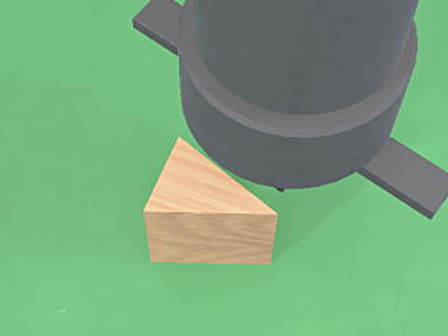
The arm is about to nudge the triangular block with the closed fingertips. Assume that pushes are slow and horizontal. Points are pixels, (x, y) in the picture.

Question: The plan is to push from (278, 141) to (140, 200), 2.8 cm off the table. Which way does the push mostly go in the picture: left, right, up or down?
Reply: left

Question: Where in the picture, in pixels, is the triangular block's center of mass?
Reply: (200, 214)

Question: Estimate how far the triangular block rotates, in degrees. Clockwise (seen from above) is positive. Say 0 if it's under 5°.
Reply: -40
